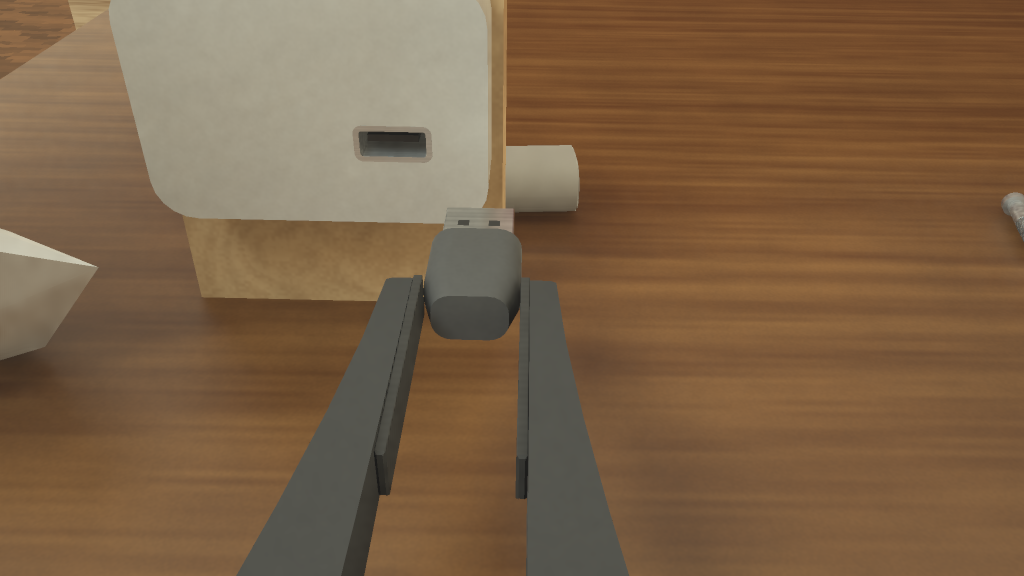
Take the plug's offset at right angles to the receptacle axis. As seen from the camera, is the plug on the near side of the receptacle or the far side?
far

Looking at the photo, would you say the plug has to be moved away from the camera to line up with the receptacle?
No

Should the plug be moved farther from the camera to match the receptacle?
No

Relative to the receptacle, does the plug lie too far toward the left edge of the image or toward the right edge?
It lies too far toward the right edge.

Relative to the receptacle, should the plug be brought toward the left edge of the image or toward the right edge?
It should be brought toward the left edge.

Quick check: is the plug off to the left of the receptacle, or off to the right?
It's off to the right.
